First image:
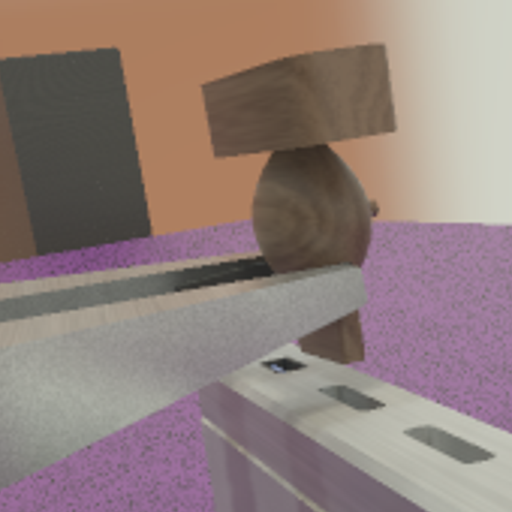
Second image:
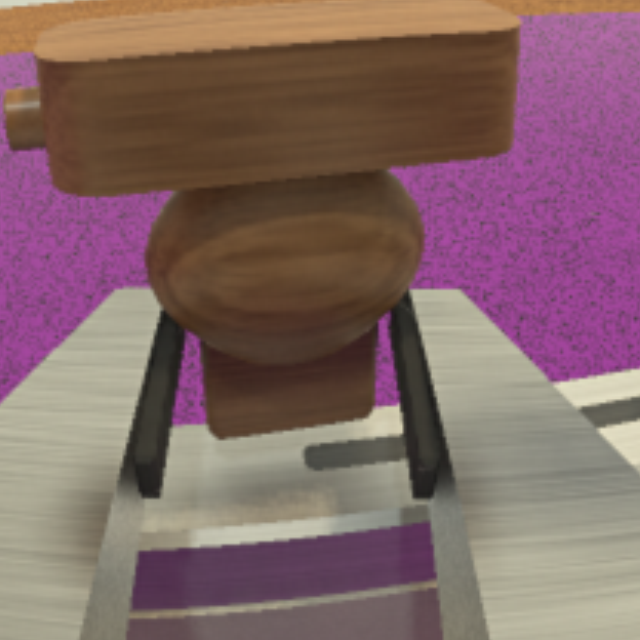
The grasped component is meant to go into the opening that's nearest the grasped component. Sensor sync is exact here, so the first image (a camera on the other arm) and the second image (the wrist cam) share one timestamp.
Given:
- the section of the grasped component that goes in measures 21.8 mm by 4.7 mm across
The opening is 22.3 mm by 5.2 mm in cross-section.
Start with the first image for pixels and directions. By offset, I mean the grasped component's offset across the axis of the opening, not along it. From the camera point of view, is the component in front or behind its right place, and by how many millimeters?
Behind, 12 mm

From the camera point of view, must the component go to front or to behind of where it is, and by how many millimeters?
To front, 12 mm

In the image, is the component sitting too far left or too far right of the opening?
Left

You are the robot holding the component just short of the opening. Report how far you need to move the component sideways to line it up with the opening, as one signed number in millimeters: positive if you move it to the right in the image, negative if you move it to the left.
+2 mm

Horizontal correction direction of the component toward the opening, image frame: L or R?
R
